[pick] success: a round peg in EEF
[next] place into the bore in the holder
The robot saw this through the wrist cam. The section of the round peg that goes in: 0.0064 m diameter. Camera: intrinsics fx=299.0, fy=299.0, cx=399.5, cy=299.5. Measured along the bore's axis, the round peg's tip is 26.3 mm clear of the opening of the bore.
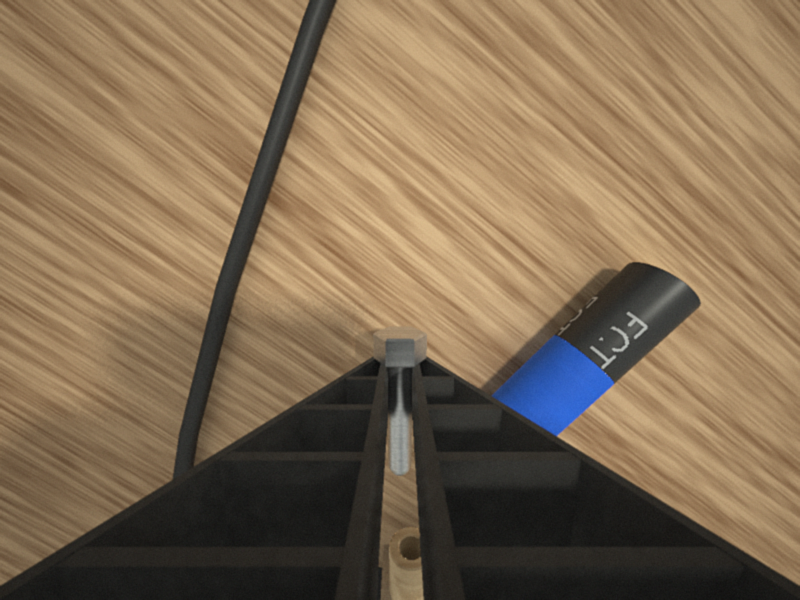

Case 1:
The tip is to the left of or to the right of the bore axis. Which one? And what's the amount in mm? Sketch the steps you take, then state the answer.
Tip at (399, 472), bore at (411, 546)
Gap along the axis ≈ 26.3 mm
Pushed straight in, it lands at (399, 551)
Its miss has a component of 11.4 px to the left
Scale that way ≈ 3.39 px/mm
Offset = 11.4 / 3.39 = 3.4 mm
=> left, 3.4 mm
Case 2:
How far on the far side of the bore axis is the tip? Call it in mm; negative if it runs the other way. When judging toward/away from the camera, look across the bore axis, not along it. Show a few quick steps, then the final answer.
Tip at (399, 472), bore at (411, 546)
Gap along the axis ≈ 26.3 mm
Pushed straight in, it lands at (399, 551)
Its miss has a component of 5.1 px nearer to the camera
Scale that way ≈ 3.4 px/mm
Offset = 5.1 / 3.4 = 1.5 mm
=> -1.5
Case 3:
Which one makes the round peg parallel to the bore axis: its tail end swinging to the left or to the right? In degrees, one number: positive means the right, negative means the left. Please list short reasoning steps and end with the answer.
Tip at (399, 472)
30 mm back along its center line: (400, 370)
If it were straight, that would be at (399, 370)
The difference has a component of 0.2 px to the right
At about 3.87 px/mm, that's 0.2 / 3.87 = 0.1 mm
Its tail end leans asin(0.1 / 30) = 0° that way
=> 0
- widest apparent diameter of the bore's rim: 24 px
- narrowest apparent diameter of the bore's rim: 23 px
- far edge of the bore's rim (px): (411, 534)
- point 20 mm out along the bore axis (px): (411, 488)
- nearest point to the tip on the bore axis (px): (411, 468)
